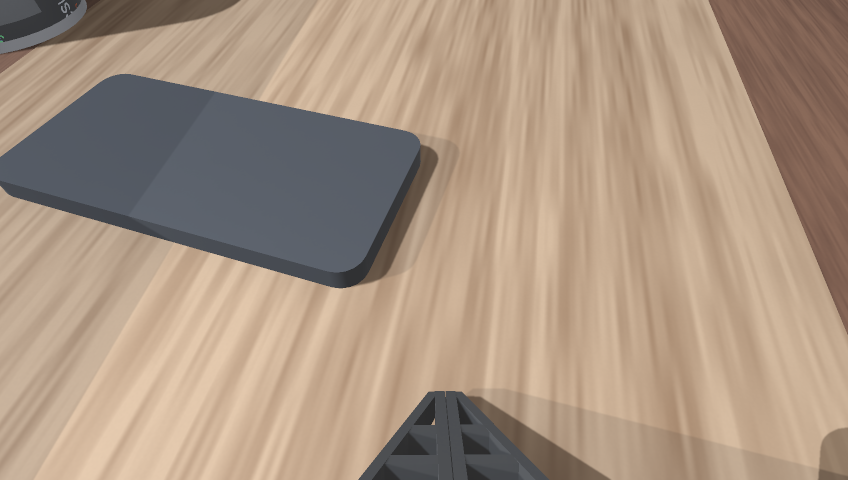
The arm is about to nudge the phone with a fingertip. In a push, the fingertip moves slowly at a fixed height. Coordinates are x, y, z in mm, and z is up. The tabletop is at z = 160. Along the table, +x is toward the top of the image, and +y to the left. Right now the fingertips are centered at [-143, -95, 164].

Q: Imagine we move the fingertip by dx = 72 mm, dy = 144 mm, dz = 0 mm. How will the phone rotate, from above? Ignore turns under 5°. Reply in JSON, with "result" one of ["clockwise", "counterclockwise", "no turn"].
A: {"result": "no turn"}
